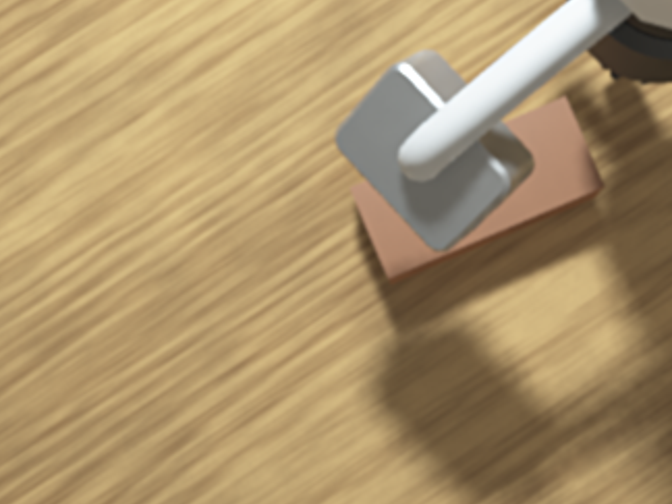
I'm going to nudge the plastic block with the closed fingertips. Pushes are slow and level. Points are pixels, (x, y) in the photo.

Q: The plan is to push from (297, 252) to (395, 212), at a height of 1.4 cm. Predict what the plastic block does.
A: It slides along with almost no turn.
